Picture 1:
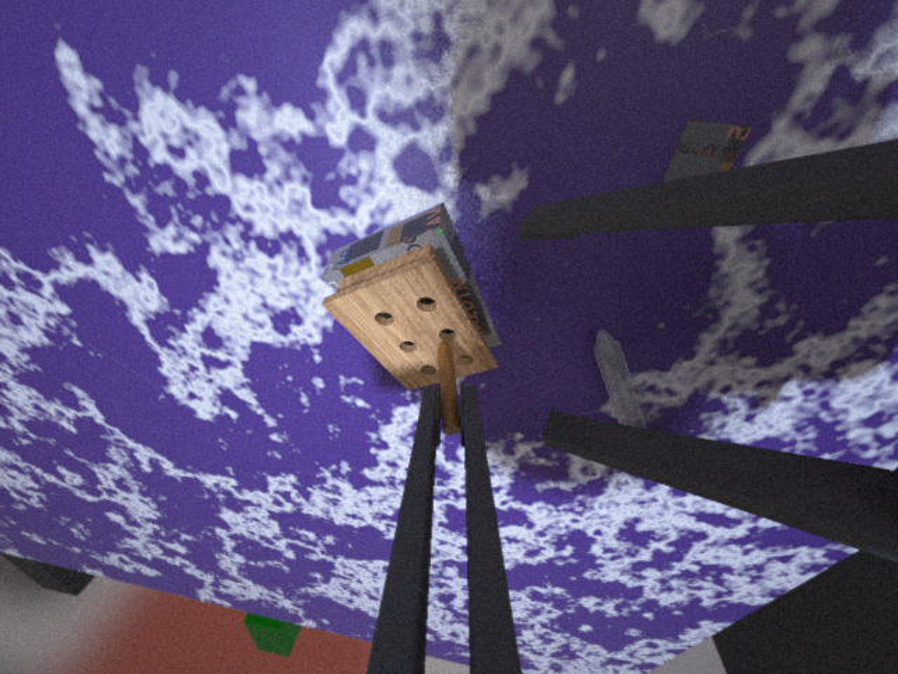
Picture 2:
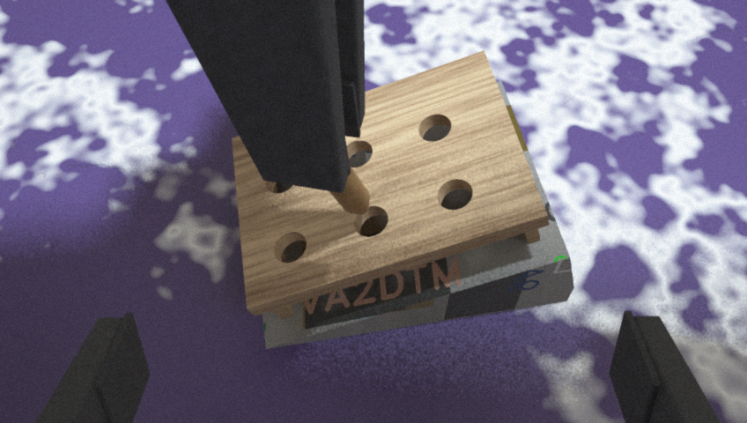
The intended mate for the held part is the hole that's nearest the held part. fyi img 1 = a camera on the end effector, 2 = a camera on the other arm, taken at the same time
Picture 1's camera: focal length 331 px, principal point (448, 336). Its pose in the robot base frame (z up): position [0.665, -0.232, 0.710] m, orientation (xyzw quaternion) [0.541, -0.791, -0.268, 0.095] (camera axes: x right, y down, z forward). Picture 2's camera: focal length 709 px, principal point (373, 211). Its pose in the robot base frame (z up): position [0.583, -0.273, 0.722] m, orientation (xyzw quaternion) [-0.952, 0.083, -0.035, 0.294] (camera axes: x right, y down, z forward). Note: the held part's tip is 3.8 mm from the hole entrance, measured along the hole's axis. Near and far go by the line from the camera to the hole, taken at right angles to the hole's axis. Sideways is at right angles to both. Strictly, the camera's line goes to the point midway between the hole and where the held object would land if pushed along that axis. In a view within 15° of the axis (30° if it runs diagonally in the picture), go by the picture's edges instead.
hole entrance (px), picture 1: (447, 335)
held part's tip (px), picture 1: (444, 343)
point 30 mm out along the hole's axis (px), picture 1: (446, 393)
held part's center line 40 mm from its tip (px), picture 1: (451, 428)
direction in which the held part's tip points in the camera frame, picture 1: [-0.08, -0.75, 0.66]
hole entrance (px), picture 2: (371, 221)
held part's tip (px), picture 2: (361, 206)
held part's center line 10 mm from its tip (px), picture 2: (346, 187)
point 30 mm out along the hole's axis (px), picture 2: (326, 146)
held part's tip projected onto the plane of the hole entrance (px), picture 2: (366, 215)
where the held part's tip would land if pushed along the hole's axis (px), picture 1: (444, 337)

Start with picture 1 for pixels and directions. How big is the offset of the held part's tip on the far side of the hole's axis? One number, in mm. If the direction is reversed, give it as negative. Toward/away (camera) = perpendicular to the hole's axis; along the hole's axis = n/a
1.7

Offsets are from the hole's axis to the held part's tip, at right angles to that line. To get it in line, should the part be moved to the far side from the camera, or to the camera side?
To the camera side, 1.7 mm.

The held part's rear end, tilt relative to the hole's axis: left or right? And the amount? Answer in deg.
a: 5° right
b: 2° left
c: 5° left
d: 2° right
a

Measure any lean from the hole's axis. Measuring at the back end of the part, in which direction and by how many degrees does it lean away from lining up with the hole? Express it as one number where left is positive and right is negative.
-5°

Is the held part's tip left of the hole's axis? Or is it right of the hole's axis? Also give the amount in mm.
left, 1.5 mm

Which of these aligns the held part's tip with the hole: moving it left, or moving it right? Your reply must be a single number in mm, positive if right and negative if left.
1.5
